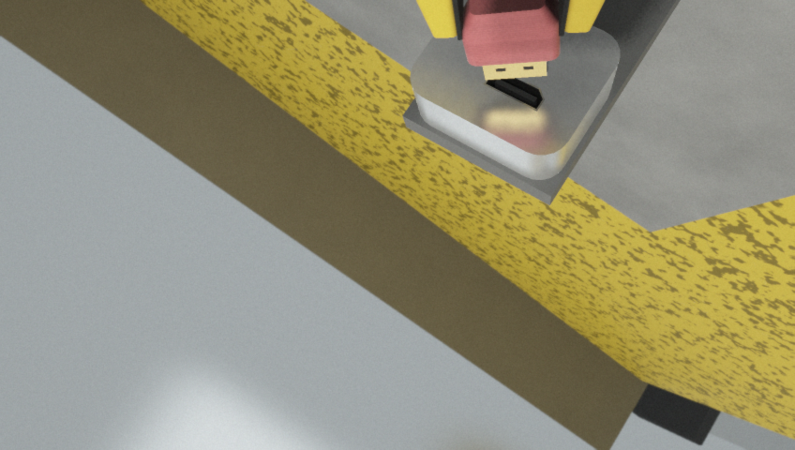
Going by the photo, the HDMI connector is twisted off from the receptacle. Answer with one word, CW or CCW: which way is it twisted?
CCW

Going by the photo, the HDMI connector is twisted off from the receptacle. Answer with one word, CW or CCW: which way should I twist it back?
CW

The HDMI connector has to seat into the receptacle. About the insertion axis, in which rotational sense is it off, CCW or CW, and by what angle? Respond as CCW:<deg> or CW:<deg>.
CCW:31

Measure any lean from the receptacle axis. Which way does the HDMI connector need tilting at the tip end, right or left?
Left

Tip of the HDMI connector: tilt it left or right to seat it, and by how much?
Left by 4°
